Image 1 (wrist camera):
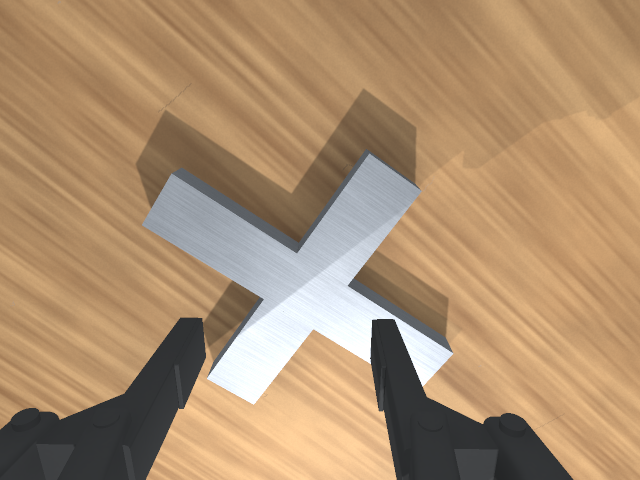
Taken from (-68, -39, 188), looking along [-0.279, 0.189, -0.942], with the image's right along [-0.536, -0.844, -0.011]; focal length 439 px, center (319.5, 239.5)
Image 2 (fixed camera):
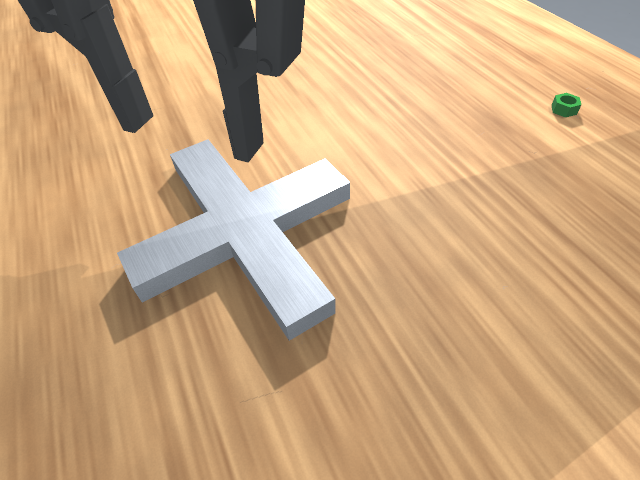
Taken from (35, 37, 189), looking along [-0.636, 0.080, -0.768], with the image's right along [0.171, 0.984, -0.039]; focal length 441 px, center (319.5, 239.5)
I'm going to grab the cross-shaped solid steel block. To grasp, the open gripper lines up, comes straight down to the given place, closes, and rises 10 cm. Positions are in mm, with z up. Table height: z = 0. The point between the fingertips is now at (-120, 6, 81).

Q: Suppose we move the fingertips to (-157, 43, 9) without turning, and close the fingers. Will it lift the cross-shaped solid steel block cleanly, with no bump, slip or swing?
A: No.

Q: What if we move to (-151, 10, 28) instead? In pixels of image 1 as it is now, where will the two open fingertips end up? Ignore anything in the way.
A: (275, 327) and (388, 328)

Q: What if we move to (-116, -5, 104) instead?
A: (208, 359) and (418, 361)
